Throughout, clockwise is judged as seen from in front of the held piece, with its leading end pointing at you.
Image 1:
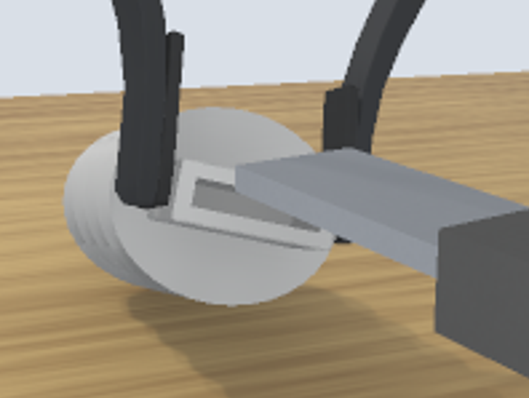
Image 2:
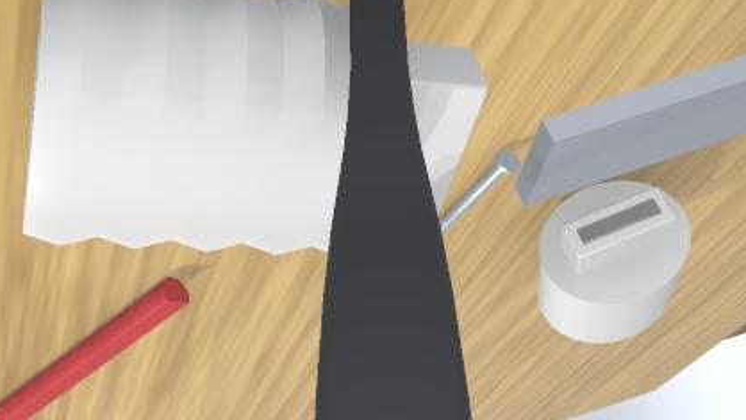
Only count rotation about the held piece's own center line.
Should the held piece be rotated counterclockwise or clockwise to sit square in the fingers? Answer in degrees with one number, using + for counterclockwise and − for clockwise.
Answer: 2
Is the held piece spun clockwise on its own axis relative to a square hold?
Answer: yes
